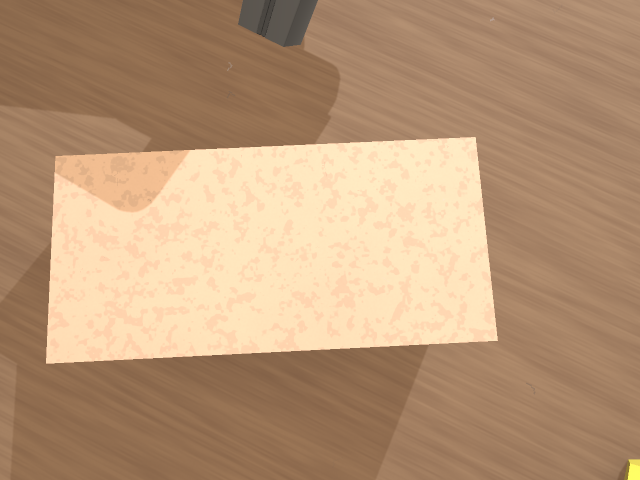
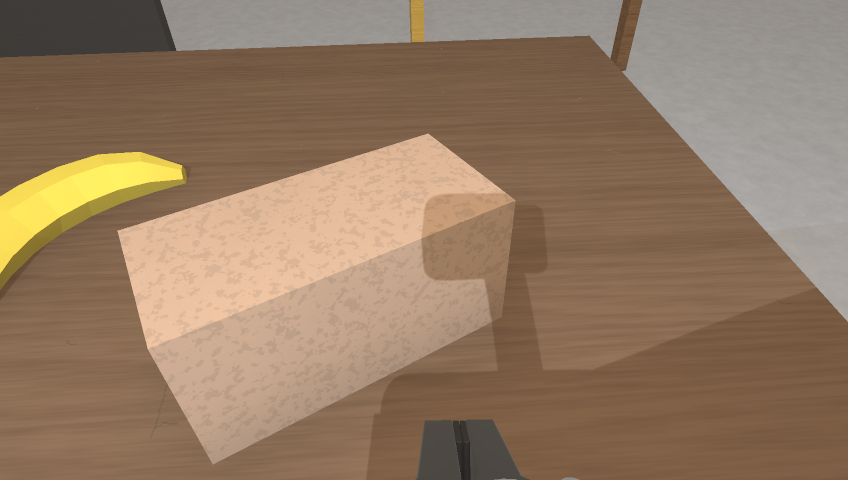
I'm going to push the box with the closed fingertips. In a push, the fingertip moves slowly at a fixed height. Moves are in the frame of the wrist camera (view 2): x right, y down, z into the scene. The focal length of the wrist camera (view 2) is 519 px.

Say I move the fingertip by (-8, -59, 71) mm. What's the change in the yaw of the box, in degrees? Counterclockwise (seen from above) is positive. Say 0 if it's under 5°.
21

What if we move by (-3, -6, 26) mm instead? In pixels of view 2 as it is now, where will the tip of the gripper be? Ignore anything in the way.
(446, 409)

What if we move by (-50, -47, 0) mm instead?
(304, 308)

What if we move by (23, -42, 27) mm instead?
(516, 312)
